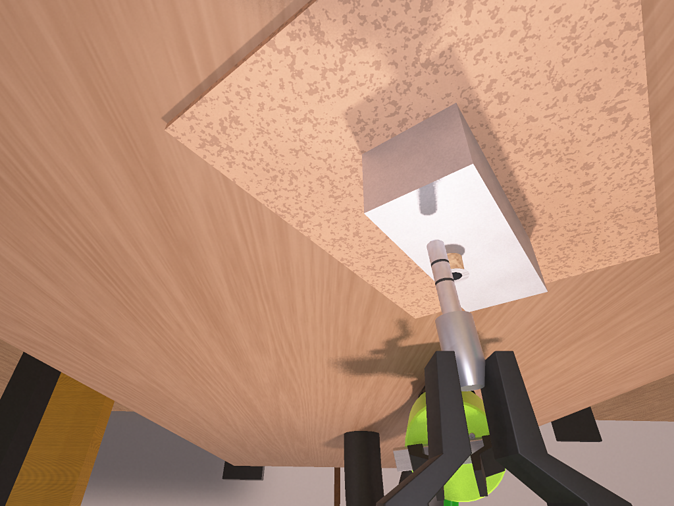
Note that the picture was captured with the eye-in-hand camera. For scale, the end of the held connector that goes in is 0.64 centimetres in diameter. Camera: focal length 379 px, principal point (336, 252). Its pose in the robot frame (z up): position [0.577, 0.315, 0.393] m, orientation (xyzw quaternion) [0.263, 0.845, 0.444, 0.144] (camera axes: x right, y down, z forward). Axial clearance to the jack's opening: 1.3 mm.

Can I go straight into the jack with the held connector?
Not yet. Swing the held connector's rear end 4 degrees left and 2 degrees to the near side, pivoting on its tip. Move the held connector 4.9 mm right and 28.9 mm to the far side. Then slide it straight in.

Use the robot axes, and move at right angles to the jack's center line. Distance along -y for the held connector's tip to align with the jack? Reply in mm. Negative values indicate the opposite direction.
-29.1

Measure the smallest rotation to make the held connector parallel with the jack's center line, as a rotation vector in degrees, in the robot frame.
[3, 3, 0]

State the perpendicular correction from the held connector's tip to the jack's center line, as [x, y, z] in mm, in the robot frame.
[3.4, 29.1, 0.0]

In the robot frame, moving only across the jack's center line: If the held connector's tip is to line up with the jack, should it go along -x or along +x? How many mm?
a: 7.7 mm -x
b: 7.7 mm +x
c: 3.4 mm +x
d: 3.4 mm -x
c

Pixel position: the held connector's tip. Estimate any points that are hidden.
(434, 242)

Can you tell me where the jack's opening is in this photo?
(453, 276)

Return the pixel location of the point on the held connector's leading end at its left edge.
(428, 244)

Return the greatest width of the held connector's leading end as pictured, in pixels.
12 px

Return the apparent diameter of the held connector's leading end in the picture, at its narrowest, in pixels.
6 px

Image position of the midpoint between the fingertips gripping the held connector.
(466, 360)

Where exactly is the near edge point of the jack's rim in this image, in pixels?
(453, 272)

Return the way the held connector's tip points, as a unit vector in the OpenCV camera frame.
[-0.06, -0.83, 0.55]

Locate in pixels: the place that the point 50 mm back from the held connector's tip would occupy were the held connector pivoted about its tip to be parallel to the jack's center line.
(457, 380)

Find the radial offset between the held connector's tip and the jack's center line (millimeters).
29.3 mm
